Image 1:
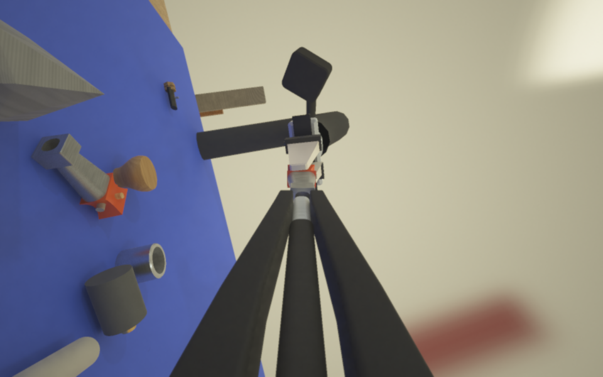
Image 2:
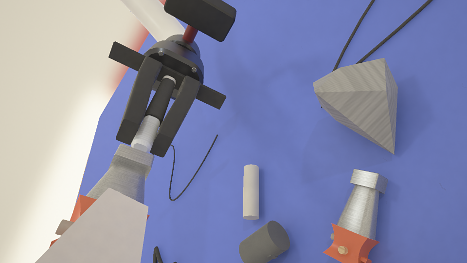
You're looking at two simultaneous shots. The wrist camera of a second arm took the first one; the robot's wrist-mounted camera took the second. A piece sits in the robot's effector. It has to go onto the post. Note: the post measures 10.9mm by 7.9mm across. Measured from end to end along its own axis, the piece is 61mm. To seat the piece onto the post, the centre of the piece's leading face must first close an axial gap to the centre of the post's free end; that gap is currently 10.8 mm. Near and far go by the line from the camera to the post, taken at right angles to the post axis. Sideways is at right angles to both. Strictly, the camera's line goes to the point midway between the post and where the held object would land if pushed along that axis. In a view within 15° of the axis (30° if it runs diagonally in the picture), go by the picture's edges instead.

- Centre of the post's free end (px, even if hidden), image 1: x=301, y=200
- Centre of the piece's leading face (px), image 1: x=302, y=196
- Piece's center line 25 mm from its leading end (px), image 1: x=301, y=185
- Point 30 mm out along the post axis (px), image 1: x=301, y=186
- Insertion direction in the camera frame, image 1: [0.00, 0.35, -0.94]
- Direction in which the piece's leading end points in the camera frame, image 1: [0.02, 0.35, -0.93]
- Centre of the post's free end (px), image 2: x=140, y=148
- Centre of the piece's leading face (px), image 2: x=133, y=160
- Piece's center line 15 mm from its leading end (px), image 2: x=126, y=178
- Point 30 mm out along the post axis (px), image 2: x=125, y=182
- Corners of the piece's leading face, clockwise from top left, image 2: x=120, y=142, x=155, y=155, x=144, y=176, x=111, y=165
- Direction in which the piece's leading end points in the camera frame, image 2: [-0.11, -0.45, 0.89]
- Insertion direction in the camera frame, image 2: [-0.09, -0.45, 0.89]
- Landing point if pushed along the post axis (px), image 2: x=138, y=149
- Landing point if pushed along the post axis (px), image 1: x=302, y=203

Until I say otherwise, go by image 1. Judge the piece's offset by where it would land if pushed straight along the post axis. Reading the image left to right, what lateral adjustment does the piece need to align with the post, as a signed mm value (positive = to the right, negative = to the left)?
-1 mm

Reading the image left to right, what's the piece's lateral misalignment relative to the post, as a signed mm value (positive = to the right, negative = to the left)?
+1 mm

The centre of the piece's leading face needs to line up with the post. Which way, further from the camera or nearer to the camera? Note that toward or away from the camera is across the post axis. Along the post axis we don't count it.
Nearer

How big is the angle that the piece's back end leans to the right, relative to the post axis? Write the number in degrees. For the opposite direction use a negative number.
-1

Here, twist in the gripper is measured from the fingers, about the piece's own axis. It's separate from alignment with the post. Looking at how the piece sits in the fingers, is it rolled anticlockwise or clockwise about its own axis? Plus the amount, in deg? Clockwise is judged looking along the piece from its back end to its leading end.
7° anticlockwise

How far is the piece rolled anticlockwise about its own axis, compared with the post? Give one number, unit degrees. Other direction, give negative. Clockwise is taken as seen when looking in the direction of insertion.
0
